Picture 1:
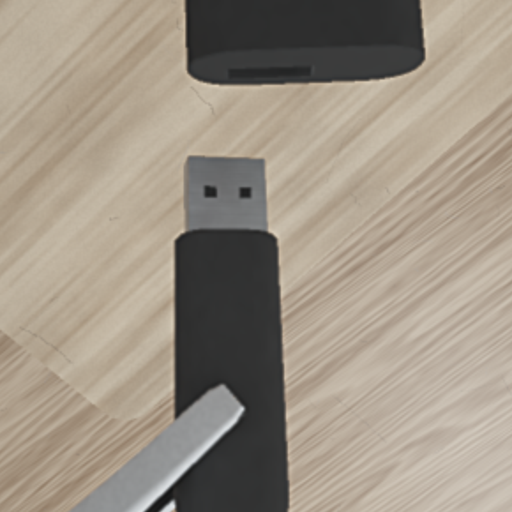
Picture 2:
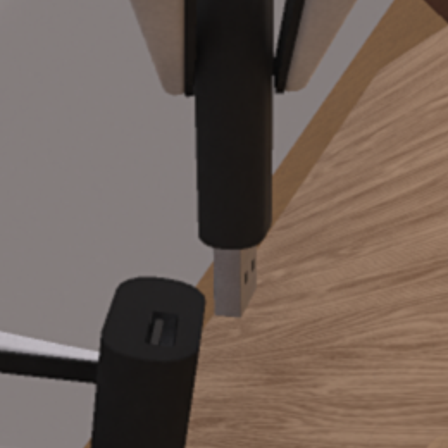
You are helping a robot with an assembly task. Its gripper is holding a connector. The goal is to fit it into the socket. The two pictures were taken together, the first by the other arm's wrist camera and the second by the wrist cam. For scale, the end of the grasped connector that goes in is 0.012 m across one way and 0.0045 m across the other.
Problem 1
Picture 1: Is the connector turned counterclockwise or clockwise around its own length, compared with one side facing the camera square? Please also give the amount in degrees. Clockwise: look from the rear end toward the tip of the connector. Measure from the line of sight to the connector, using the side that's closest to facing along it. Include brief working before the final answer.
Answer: Across its tip, its midline runs from (185, 159) to (262, 162)
Square to the camera, that would run from (185, 162) to (263, 160)
So it's rolled about 11° clockwise
Final answer: Clockwise, 11°
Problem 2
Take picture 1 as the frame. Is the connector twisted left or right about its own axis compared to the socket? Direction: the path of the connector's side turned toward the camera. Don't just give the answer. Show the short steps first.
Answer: Across its tip, its midline runs from (185, 159) to (262, 162)
Matched to the socket, that would run from (185, 162) to (263, 159)
So it's rolled about 12° right
Final answer: Right
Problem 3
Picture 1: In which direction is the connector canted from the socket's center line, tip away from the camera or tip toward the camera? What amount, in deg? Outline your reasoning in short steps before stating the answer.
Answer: If it were straight, the connector would be seen about 79° from end-on
It's seen about 70° from end-on
Its rear end leans 79 - 70 = 9° toward the camera, so its tip points away from the camera
Final answer: Away, 9°
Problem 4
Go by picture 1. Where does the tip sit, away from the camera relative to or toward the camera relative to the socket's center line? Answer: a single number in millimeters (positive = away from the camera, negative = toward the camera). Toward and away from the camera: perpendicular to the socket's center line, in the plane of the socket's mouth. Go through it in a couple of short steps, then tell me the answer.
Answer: Picture 1: tip at (224, 161), socket at (269, 72)
Picture 2: tip at (236, 301), socket at (162, 328)
Let g be the gap along the axis, d the offset away from picture 1's camera, and s the offset to the right in picture 1
s ≈ -7.3 mm
In picture 1 it looks 13.2 mm out along the axis: 0.96 g + 0.28 d + 0.01 s = 13.2
In picture 2 it looks 11.4 mm across the axis (right is positive): 1.0 d + 0.03 s = 11.4
Solving: g = 10.4 mm, d = 11.6 mm
Final answer: 11.6
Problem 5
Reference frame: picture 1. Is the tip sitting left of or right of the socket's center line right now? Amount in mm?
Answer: Left, 7.3 mm
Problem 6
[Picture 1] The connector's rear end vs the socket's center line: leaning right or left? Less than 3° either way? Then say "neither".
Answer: neither
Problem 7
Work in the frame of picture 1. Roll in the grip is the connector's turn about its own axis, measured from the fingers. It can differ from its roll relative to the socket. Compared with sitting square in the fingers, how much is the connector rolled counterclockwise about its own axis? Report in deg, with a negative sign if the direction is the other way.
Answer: -18
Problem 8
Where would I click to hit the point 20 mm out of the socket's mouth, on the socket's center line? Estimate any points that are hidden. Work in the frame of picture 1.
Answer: (276, 210)
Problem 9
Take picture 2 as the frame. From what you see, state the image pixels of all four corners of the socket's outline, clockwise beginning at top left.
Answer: (151, 310), (180, 314), (174, 347), (143, 342)
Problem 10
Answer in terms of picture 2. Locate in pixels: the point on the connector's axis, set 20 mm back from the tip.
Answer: (235, 184)
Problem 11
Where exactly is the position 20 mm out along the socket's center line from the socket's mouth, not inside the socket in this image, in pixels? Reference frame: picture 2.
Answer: (176, 222)
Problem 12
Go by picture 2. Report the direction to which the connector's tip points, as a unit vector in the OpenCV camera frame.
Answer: [0.02, 0.90, 0.43]
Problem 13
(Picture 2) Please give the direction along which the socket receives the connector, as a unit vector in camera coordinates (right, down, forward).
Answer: [-0.14, 0.89, 0.43]
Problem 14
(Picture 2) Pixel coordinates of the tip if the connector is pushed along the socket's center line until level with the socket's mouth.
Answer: (227, 357)
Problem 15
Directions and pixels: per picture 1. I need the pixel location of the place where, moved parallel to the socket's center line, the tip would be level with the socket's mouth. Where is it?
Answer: (222, 95)
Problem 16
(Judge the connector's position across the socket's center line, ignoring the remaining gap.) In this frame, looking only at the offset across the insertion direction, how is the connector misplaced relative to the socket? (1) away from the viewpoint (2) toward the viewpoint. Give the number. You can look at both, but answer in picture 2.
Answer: 2
